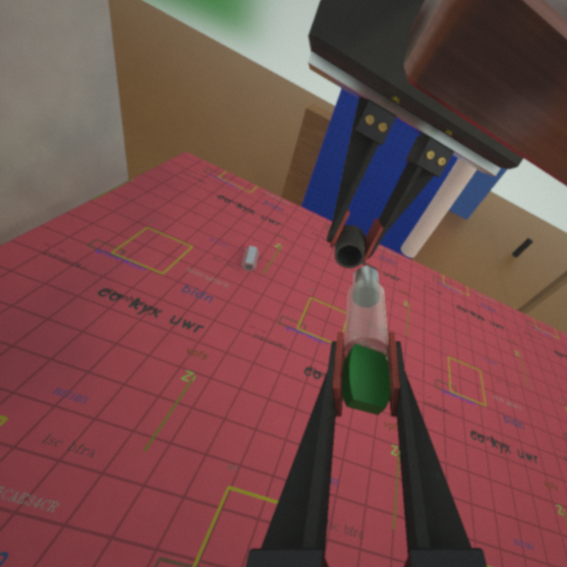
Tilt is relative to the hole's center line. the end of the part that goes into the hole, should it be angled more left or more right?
left

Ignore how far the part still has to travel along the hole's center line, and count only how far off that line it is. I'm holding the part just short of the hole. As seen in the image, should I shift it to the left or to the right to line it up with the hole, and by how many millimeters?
To the left, 10 mm

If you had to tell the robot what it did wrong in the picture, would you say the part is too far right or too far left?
I'd say it's too far right.

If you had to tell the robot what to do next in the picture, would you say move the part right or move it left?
I'd say move it left.
